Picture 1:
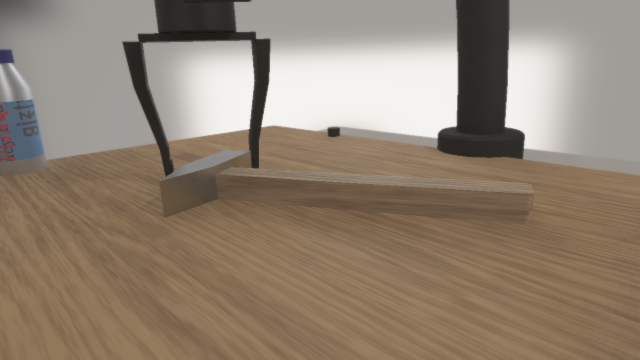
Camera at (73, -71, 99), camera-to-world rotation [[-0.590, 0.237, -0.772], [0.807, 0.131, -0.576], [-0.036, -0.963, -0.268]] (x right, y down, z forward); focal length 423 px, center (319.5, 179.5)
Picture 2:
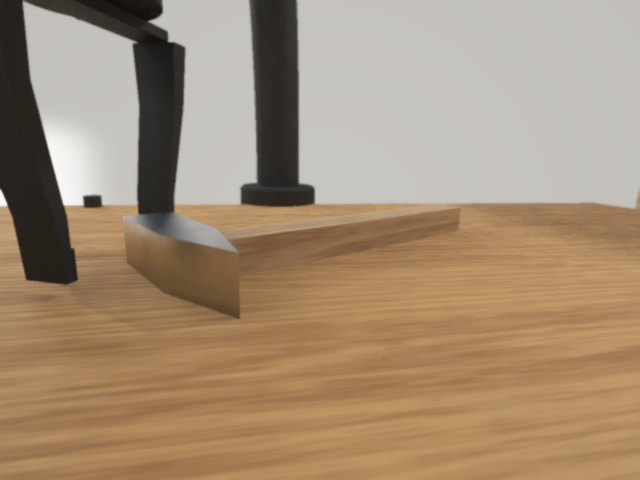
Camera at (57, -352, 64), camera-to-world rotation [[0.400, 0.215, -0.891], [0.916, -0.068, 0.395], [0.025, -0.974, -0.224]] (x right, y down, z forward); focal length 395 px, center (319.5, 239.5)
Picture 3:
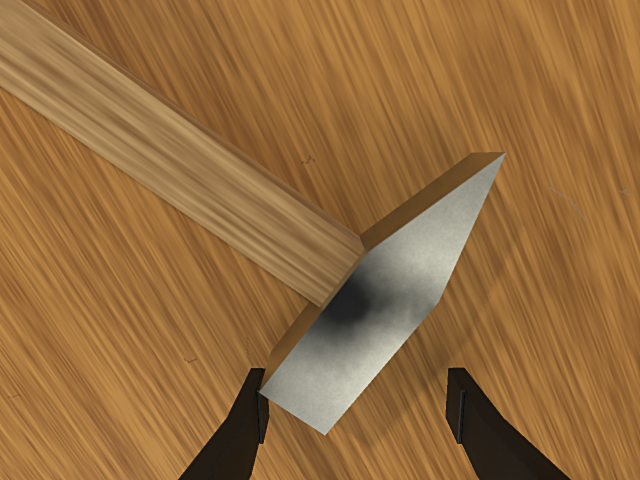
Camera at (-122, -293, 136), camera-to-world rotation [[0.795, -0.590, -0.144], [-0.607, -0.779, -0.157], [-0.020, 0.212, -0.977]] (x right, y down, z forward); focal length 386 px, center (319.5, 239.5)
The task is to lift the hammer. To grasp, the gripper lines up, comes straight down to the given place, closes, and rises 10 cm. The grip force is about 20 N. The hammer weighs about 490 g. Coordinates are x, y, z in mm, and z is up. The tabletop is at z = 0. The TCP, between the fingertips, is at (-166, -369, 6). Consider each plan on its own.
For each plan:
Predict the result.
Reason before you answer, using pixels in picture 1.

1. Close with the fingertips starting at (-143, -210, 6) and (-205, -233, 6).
Open fingertips: (349, 212) and (367, 184)
Their height above the table: 6 mm
Way in: clear.
The fingers overlap it by 14 mm from their tips.
Width at the pads: 24 mm
Once gripped, the pads press on it head-on.
Weight: about 490 g
Center of mass: (228, 178), 107 mm horizontally from the middle of where it's gripped
That's more twist than the pads can resist.
Answer: It swings in the fingers, since they grip too far from its center of mass.

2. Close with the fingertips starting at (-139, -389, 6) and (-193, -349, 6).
Open fingertips: (174, 177) and (250, 169)
Their height above the table: 6 mm
Way in: clear.
The fingers overlap it by 20 mm from their tips.
They meet a corner or a slope.
That's too steep for friction to hold.
Answer: It slips out as the fingers close.
